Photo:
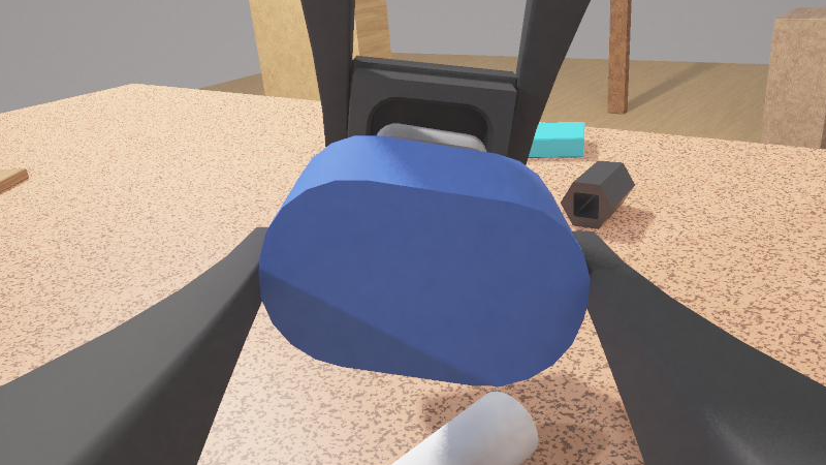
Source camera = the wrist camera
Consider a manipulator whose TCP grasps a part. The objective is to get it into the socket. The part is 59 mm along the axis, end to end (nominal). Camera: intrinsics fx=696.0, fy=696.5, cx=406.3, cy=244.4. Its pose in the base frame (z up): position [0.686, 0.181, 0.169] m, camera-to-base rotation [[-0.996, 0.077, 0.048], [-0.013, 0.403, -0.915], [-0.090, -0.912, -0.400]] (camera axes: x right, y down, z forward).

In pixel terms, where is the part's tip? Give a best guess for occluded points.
(425, 182)

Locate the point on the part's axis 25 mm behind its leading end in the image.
(424, 217)

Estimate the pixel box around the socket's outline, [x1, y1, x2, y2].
[363, 98, 492, 223]

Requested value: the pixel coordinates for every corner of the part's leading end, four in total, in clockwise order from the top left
(379, 122), (487, 138), (467, 238), (366, 223)

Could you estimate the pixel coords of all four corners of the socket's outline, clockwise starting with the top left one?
(372, 98), (492, 110), (476, 223), (363, 211)

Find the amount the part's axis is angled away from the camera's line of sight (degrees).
17°

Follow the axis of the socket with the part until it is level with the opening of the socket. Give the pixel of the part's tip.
(425, 174)

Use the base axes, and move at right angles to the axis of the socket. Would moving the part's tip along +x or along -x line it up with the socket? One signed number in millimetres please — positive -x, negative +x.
0.5

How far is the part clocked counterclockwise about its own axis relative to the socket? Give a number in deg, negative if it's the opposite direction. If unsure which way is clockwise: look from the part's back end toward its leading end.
-3

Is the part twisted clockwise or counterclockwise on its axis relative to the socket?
Clockwise

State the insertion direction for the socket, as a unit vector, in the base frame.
[-0.01, -1.00, -0.03]

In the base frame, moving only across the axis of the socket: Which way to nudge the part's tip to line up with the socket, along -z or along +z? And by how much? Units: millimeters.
+z, 3.0 mm

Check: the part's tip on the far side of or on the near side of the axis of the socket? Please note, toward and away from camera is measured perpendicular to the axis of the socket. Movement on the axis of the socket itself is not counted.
Far side

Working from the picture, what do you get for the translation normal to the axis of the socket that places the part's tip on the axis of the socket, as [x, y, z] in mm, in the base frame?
[-0.5, -0.1, 3.0]

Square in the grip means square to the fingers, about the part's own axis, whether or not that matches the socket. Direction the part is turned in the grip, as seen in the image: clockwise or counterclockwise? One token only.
clockwise

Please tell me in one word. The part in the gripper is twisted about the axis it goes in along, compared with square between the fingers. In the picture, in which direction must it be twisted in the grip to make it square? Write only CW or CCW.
CCW
